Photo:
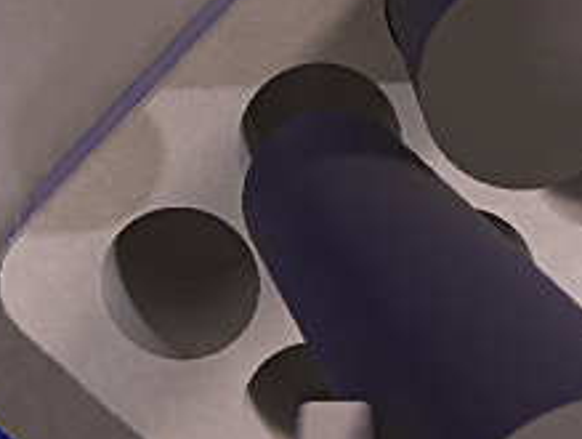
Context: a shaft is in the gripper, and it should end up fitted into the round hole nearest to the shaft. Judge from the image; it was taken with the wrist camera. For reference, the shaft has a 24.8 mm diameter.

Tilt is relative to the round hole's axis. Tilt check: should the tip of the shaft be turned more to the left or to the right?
right
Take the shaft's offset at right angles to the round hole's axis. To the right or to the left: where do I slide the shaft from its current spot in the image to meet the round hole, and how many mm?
To the left, 1.0 mm
